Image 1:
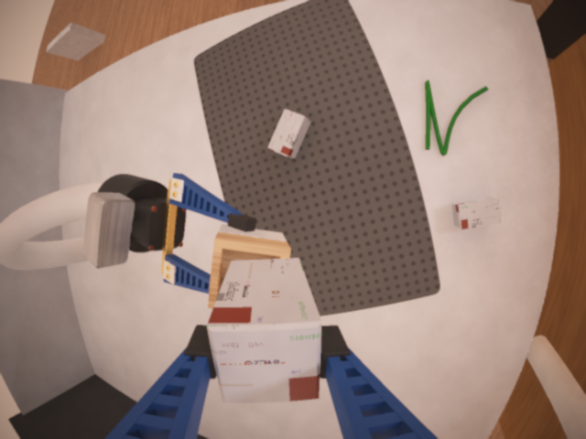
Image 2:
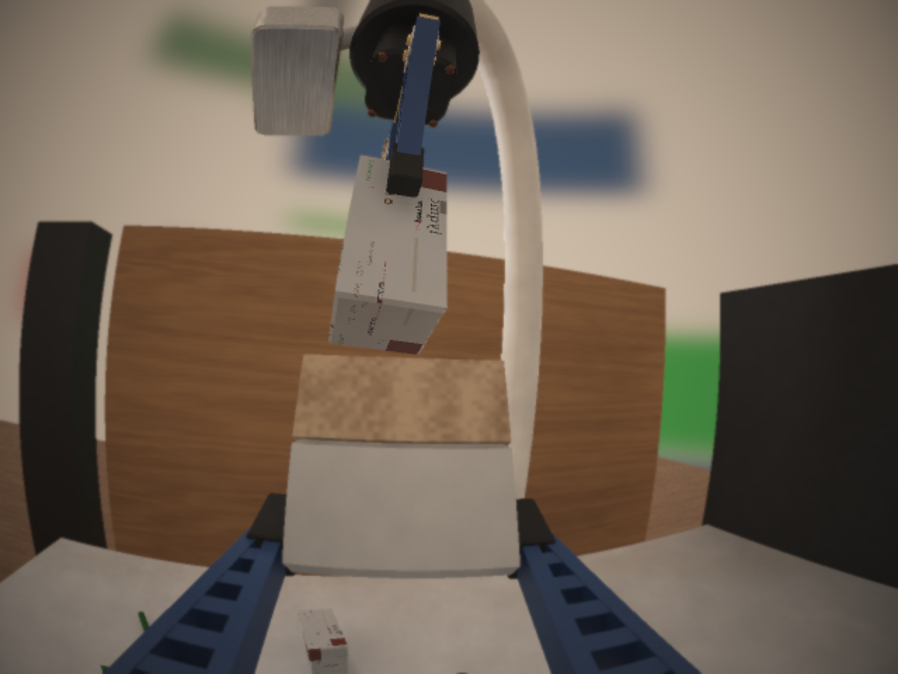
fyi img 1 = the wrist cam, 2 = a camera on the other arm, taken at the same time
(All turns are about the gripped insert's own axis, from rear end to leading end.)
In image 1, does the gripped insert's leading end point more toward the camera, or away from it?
away
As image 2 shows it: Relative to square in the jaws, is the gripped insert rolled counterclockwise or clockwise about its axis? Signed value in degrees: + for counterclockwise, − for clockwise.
-3
